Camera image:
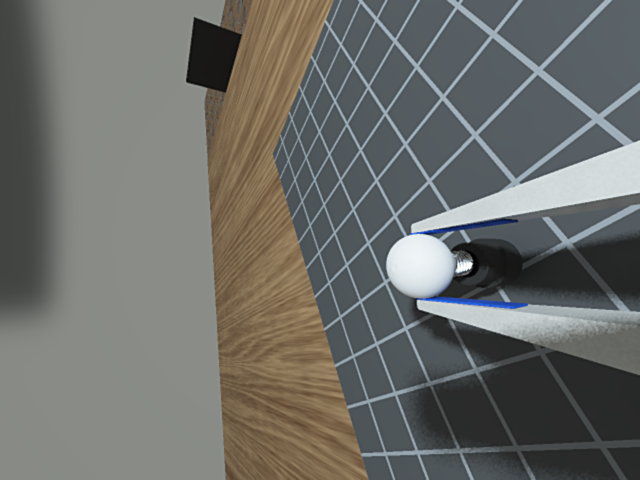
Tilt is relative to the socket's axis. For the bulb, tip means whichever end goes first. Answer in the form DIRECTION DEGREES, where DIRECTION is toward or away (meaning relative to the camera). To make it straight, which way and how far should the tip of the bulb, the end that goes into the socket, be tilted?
away 3
